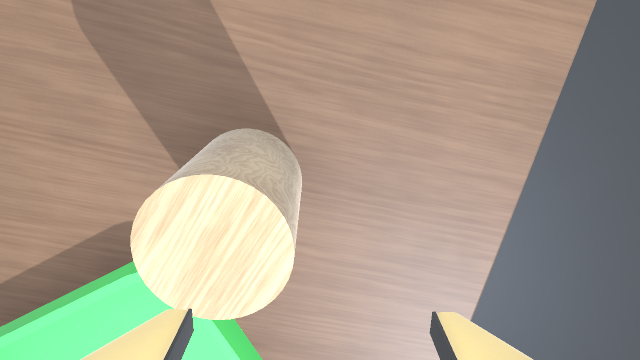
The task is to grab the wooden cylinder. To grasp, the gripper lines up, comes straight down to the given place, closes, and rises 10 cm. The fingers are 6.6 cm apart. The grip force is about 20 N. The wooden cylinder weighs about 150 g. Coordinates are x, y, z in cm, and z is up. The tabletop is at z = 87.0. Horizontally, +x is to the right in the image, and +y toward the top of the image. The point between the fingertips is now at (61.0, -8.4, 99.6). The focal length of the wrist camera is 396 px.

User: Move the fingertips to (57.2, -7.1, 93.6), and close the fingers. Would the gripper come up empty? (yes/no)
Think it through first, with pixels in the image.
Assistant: Open fingertips: (140, 198) and (301, 200)
Their height above the table: 6.6 cm
Way in: clear.
The fingers overlap it by 1.8 cm from their tips.
Width at the pads: 5.7 cm
Once gripped, the pads press on it about 20° from head-on.
Weight: about 150 g
Center of mass: (234, 208), 1.4 cm horizontally from the middle of where it's gripped
The pads can hold that.
Answer: no

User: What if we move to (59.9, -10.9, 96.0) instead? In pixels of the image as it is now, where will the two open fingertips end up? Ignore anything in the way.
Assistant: (199, 311) and (371, 313)

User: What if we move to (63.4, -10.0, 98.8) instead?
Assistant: (285, 344) and (497, 346)

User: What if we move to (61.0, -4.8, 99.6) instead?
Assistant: (178, 198) and (443, 202)

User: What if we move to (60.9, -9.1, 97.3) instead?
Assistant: (213, 290) and (408, 293)
